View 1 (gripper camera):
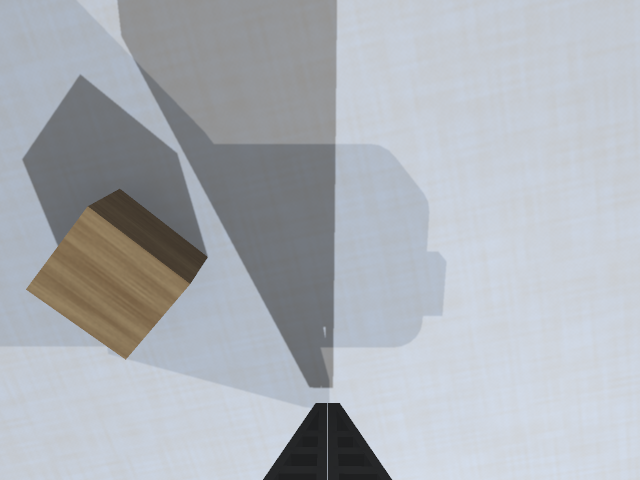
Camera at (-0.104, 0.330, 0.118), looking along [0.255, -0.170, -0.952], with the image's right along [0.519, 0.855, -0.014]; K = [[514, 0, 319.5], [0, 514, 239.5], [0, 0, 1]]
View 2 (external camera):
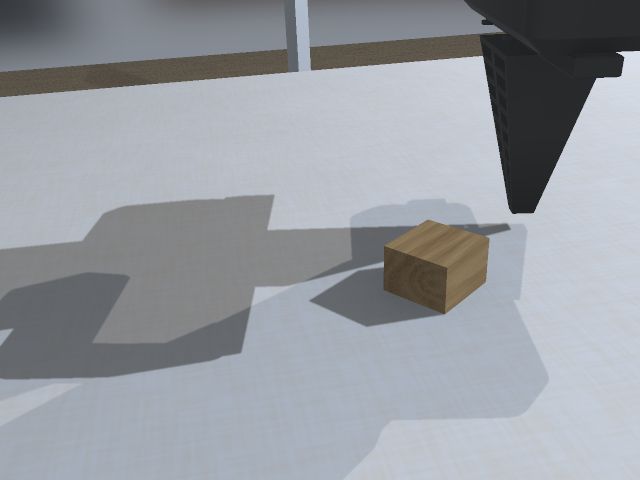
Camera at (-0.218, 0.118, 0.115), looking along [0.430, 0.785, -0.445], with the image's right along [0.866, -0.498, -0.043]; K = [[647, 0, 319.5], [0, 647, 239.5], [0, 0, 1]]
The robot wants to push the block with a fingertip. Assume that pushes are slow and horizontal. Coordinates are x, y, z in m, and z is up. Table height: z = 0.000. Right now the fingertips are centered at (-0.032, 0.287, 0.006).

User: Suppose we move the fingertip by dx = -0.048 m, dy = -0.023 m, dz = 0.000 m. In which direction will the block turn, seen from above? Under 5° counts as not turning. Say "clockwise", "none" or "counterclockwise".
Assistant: clockwise
